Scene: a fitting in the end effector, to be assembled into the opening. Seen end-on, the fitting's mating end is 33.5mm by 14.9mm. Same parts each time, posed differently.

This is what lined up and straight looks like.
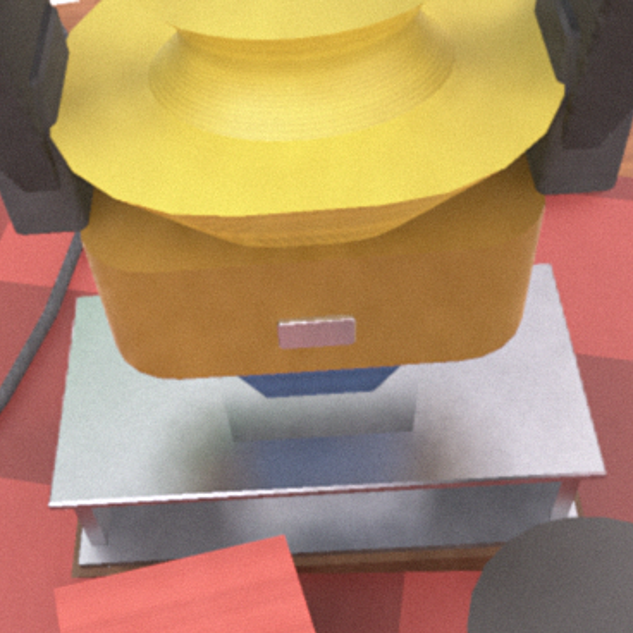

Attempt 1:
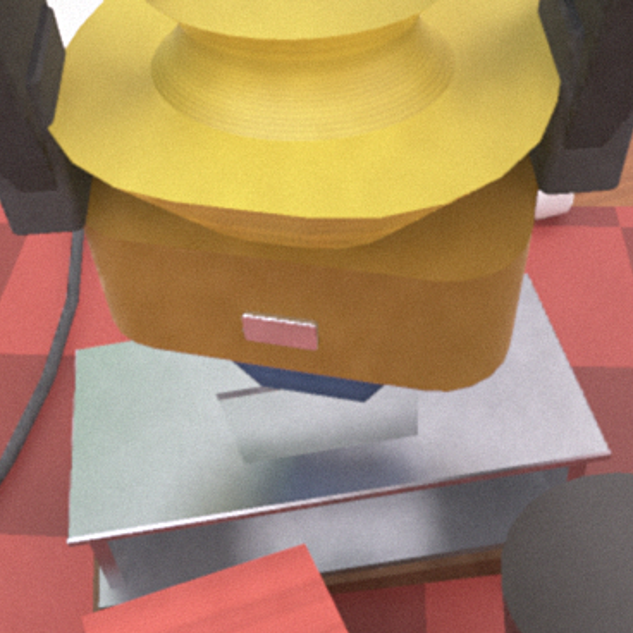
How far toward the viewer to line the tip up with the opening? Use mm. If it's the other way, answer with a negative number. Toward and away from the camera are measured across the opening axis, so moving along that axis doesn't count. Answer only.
-1
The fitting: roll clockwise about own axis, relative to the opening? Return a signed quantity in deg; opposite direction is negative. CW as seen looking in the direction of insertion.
22
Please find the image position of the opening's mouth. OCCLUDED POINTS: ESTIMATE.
[323, 411]
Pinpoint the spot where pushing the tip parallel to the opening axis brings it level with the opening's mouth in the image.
[324, 416]
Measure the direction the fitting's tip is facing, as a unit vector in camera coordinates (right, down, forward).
[0.09, 0.58, 0.81]
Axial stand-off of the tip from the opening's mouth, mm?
11 mm

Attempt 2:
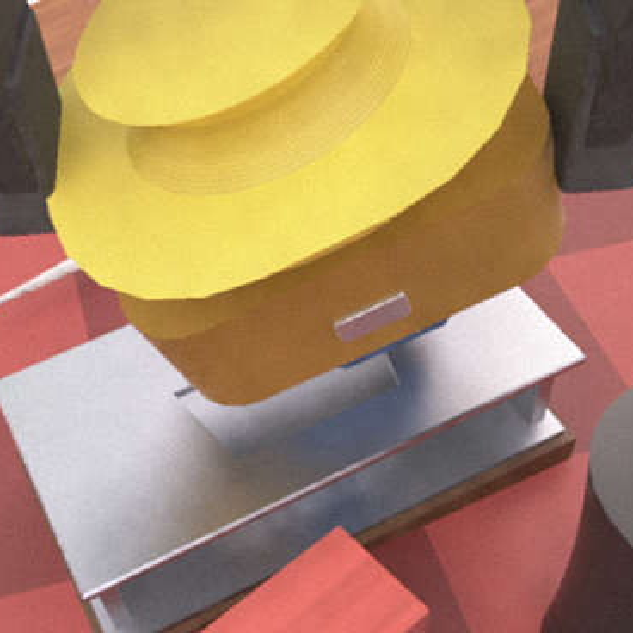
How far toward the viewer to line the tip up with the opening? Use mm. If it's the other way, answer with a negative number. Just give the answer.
9
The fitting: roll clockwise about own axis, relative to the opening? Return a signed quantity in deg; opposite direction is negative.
13
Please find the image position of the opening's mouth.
[295, 384]
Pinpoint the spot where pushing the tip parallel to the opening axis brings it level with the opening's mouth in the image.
[385, 338]
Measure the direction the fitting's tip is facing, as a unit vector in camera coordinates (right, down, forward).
[0.36, 0.39, 0.85]
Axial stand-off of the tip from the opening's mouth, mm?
3 mm

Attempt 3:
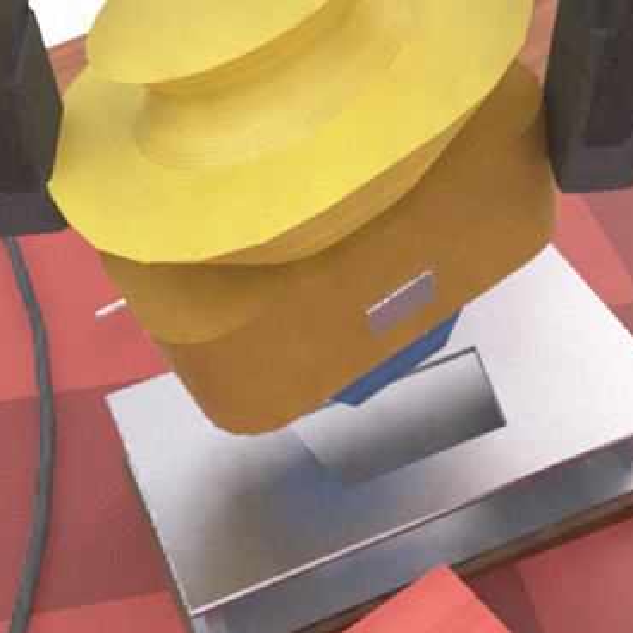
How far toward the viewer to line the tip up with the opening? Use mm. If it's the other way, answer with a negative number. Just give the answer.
5
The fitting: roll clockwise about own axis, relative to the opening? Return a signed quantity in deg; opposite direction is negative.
-6
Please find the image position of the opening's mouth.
[403, 417]
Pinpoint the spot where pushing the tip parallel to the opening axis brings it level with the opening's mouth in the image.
[384, 395]
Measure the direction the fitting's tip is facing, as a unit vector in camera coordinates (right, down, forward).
[0.34, 0.53, 0.78]
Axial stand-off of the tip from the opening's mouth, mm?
9 mm
